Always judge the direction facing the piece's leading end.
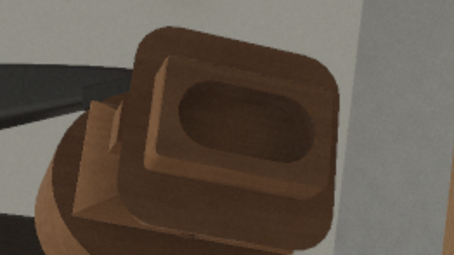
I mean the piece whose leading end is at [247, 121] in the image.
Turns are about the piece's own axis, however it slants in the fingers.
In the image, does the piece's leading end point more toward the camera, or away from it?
Toward
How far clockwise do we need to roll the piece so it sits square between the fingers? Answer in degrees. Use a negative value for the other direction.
-12
